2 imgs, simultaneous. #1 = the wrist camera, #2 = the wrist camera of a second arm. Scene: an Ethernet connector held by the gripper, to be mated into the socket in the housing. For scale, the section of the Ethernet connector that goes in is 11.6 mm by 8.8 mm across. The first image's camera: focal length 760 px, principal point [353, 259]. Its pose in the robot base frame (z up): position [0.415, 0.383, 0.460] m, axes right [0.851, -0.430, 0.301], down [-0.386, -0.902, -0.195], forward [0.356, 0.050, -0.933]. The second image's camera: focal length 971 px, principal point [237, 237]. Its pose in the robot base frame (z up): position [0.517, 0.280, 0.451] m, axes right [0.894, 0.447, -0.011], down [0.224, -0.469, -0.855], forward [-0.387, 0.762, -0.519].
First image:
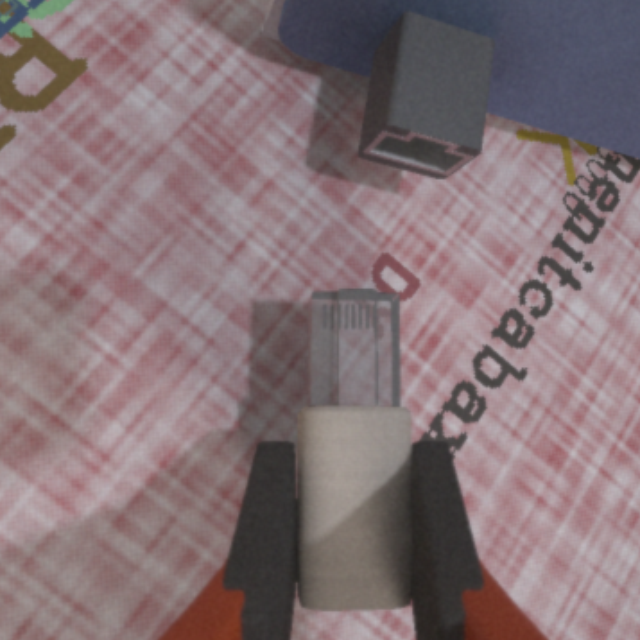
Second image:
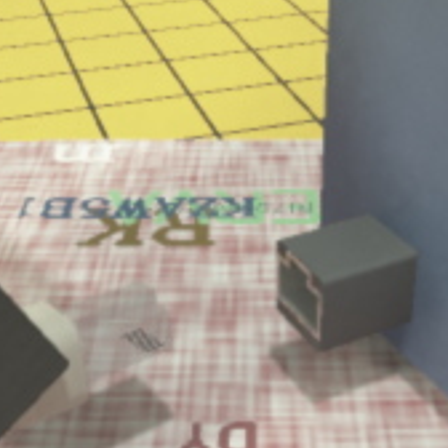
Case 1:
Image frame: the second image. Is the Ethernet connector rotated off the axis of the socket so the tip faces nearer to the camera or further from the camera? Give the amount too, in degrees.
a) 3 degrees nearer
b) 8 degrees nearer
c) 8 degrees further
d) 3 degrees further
c
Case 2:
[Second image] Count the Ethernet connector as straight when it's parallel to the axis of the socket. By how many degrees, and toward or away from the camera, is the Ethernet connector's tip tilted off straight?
8 degrees, away from the camera.
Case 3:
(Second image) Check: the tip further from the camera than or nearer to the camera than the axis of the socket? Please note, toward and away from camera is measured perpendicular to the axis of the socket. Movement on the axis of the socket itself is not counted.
Further
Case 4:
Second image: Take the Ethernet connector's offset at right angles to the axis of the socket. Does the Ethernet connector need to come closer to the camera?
Yes.
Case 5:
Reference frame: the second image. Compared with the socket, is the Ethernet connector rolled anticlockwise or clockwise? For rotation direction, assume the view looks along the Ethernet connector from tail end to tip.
Anticlockwise
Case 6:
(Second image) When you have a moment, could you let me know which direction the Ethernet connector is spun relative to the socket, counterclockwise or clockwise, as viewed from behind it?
Counterclockwise
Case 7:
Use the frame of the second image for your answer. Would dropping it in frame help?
Yes
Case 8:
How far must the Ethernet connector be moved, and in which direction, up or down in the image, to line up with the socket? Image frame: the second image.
3.6 mm down
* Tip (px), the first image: [352, 296]
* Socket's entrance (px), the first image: [417, 154]
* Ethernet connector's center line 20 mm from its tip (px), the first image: [352, 447]
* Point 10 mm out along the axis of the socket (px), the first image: [407, 219]
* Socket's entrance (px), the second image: [298, 295]
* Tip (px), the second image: [152, 316]
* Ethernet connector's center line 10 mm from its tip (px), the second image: [95, 338]
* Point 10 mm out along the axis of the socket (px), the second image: [242, 313]
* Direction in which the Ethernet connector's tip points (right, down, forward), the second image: [0.81, -0.29, 0.51]
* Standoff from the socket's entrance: 22.5 mm
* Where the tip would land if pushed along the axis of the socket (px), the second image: [279, 278]
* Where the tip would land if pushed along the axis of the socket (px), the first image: [377, 143]
